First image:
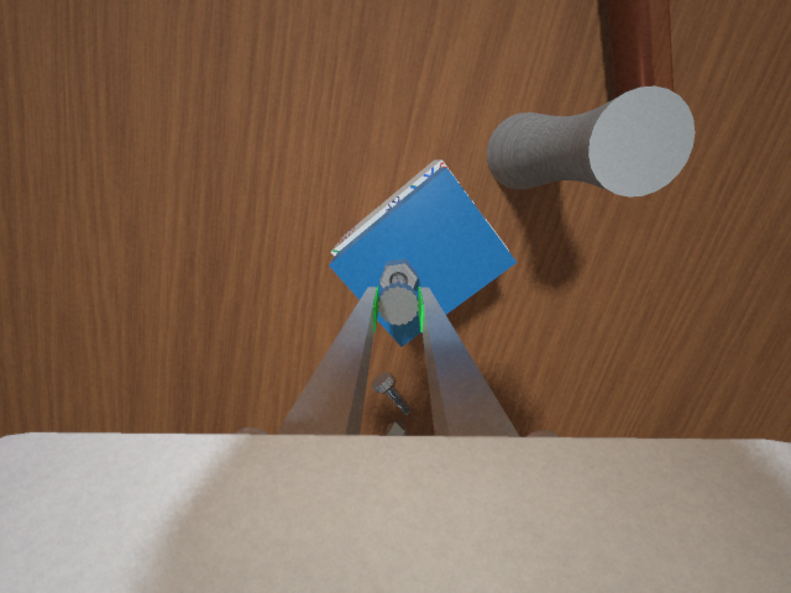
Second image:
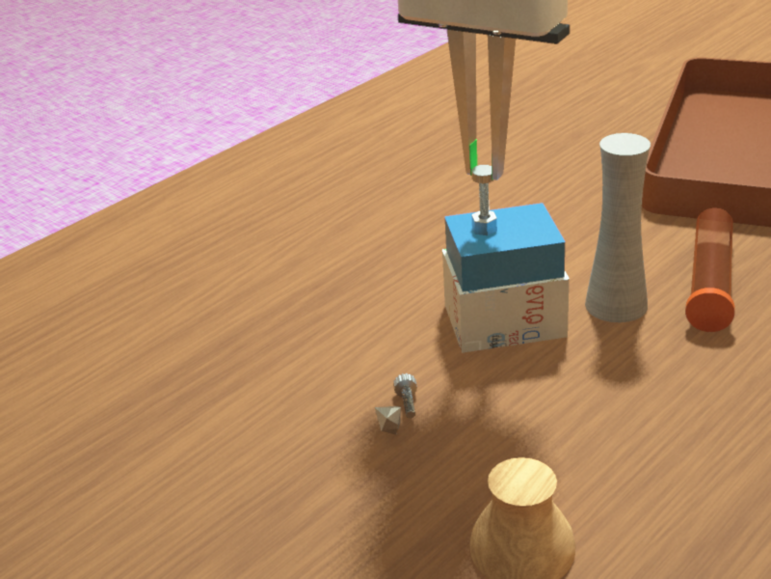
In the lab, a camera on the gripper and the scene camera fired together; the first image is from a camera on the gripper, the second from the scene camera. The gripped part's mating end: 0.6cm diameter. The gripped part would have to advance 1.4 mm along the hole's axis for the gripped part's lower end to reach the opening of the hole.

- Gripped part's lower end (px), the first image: [398, 281]
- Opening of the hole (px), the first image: [398, 281]
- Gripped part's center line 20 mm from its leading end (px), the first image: [398, 296]
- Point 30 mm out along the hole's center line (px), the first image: [398, 305]
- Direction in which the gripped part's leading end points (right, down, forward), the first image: [0.01, -0.31, 0.95]
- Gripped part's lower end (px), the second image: [484, 213]
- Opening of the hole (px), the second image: [484, 216]
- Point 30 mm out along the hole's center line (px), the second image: [483, 173]
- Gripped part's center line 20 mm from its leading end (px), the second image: [483, 185]
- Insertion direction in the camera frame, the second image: [0.07, 0.83, 0.55]
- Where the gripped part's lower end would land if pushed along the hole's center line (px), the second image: [484, 215]
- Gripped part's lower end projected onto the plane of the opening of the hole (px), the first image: [398, 280]
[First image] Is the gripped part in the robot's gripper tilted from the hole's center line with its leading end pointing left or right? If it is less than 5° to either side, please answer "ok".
ok
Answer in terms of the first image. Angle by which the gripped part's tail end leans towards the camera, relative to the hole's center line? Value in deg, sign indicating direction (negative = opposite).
0
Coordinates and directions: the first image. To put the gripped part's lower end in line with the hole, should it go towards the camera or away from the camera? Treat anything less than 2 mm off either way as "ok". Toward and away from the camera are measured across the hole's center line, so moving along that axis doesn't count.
ok
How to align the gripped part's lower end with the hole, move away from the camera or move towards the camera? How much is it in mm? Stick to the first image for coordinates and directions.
0.4 mm away
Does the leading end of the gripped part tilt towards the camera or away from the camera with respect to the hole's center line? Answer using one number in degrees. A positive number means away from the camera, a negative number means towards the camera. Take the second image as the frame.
0
